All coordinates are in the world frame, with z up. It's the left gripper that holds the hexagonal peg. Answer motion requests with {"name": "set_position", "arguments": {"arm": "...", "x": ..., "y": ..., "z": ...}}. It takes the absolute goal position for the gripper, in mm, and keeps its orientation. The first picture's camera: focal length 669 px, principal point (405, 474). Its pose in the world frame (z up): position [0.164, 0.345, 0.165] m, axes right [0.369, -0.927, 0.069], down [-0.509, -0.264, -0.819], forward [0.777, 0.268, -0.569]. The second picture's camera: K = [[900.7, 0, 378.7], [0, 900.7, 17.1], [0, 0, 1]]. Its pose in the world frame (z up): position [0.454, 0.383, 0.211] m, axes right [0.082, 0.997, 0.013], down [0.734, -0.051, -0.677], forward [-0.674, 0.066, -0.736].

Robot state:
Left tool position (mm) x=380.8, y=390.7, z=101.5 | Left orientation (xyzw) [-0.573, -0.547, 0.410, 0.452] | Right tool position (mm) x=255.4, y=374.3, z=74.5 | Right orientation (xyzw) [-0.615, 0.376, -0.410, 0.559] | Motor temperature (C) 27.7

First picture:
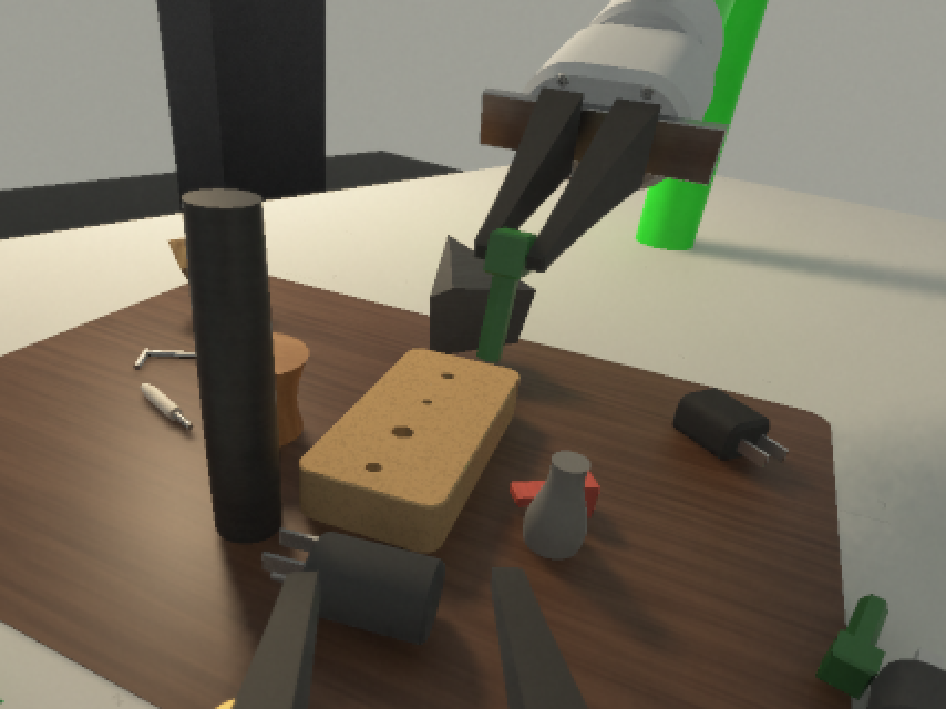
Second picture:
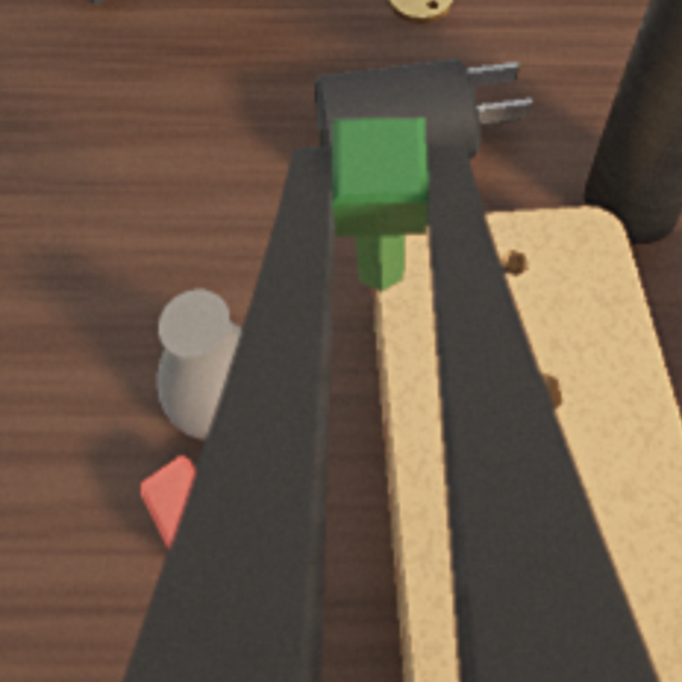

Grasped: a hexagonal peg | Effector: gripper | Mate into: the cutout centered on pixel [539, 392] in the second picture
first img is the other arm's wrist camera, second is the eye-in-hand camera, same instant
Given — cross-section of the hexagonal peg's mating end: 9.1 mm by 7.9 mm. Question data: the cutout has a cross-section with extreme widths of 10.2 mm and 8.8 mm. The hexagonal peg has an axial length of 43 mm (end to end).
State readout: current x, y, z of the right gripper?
x=255.4, y=374.3, z=74.5

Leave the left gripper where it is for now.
{"name": "set_position", "arguments": {"arm": "left", "x": 380.8, "y": 390.7, "z": 101.5}}

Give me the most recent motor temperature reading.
27.7 C

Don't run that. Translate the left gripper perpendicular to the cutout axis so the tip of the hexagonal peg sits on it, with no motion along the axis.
{"name": "set_position", "arguments": {"arm": "left", "x": 388.7, "y": 423.6, "z": 101.5}}
